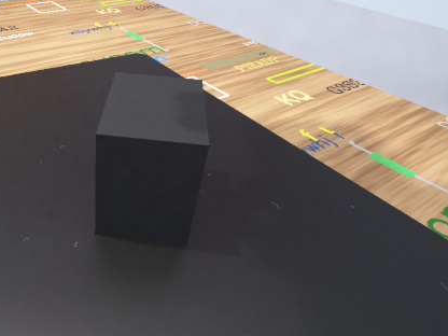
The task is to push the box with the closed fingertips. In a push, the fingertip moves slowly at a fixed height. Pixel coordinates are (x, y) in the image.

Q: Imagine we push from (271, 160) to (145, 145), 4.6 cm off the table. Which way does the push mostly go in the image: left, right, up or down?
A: left

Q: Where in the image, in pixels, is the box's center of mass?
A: (149, 155)

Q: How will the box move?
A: It slides, and turns clockwise by about 30° (seen from above).
